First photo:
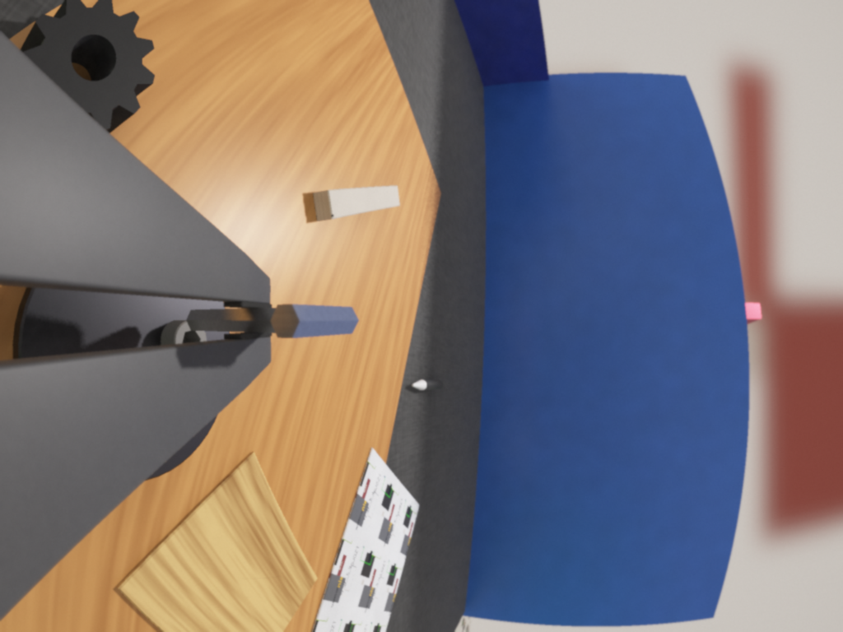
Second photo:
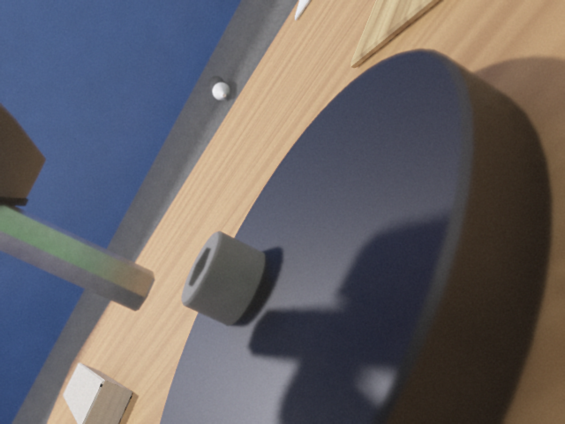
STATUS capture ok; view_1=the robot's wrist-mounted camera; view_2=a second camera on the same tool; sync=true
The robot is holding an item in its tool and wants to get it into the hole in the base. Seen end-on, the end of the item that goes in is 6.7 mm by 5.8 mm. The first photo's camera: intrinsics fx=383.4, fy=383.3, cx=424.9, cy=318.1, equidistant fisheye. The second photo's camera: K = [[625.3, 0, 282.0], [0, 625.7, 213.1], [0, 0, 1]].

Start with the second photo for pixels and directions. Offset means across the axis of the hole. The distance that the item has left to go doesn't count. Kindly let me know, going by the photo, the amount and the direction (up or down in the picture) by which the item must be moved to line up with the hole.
Up, 6.8 mm
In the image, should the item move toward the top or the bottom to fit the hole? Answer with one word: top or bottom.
top
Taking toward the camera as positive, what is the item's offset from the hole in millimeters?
1.7 mm
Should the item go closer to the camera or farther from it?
Farther
